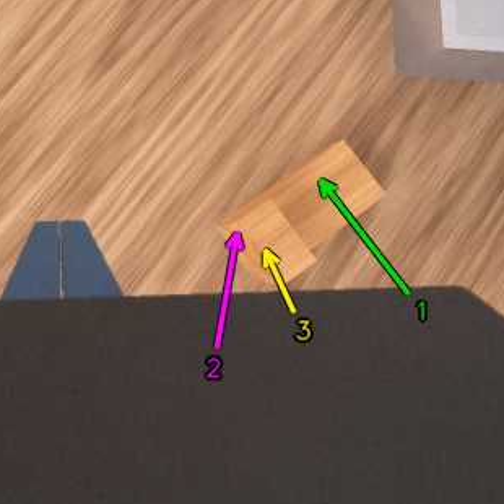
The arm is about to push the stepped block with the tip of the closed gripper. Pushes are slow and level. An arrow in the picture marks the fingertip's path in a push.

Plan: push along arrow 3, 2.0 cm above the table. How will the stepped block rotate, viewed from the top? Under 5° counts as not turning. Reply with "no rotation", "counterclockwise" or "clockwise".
clockwise
